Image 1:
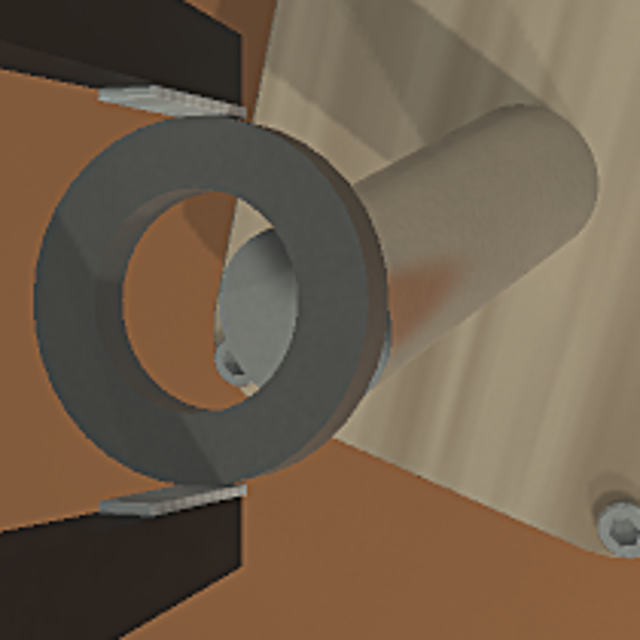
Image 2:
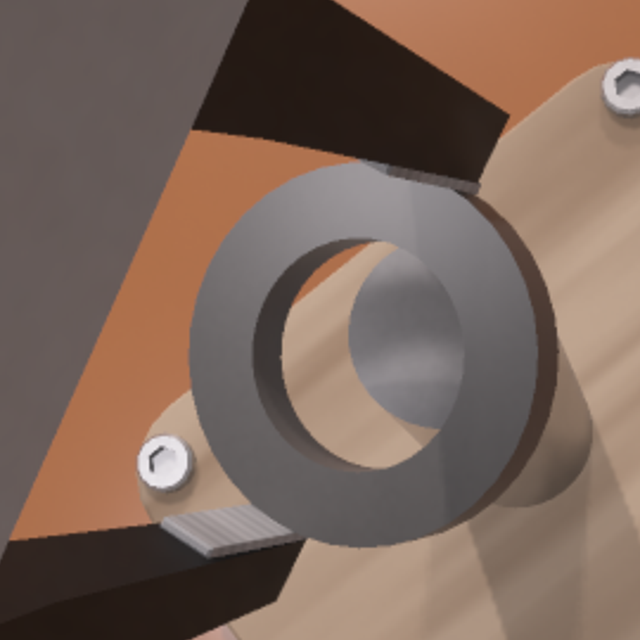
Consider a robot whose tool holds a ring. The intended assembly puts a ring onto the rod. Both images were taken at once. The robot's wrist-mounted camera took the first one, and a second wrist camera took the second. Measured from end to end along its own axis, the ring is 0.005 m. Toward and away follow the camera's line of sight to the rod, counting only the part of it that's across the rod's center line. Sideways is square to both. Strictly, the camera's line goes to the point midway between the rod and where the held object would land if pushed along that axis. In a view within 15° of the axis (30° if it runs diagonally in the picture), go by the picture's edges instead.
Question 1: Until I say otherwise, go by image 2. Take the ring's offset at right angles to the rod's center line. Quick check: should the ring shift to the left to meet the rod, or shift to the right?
It should shift to the right.
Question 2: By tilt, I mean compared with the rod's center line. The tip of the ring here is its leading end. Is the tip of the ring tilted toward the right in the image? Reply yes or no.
yes
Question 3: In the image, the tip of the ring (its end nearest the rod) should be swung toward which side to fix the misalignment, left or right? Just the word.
left
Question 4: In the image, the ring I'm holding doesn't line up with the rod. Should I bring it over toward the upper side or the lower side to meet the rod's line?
upper
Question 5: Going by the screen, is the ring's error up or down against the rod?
The error is down on the screen.
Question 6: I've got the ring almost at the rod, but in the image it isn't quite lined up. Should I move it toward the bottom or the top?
top
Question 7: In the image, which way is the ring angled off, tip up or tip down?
Tip up
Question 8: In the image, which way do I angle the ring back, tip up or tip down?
Tip down
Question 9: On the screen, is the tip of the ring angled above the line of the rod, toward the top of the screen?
Yes
